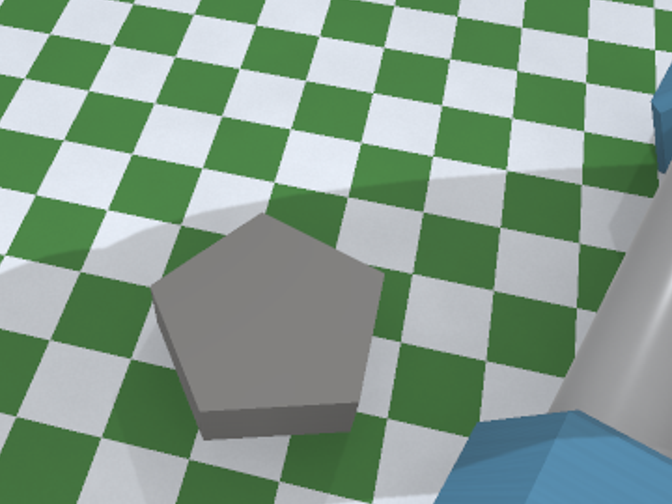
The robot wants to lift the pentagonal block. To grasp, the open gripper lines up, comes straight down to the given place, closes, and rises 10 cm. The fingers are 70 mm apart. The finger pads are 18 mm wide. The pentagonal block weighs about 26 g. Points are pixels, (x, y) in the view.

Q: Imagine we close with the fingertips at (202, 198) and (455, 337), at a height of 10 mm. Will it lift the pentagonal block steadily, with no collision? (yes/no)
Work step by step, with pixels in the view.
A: Way in: clear.
The fingers overlap it by 5 mm from their tips.
Width at the pads: 38 mm
Once gripped, the pads press on it about 20° from head-on.
Weight: about 26 g
Center of mass: (270, 330), 18 mm horizontally from the middle of where it's gripped
The pads can hold that.
Answer: yes
